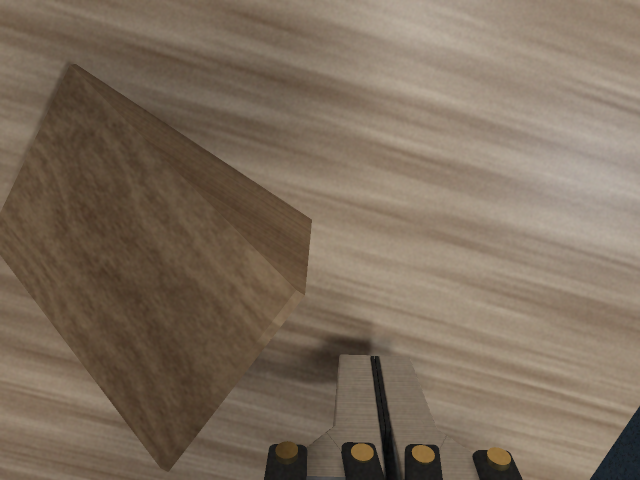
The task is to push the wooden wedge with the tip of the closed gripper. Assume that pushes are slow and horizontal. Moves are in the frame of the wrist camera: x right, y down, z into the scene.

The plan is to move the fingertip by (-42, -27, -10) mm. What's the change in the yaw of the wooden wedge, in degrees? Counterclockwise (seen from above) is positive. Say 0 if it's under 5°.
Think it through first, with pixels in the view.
The push goes from (372, 390) to (215, 298).
In the view, it goes mostly left.
The center of mass is at (167, 269).
The push's line passes through the center of mass.
Pushing left, through the center of mass, slides it with almost no turn.
Answer: 0
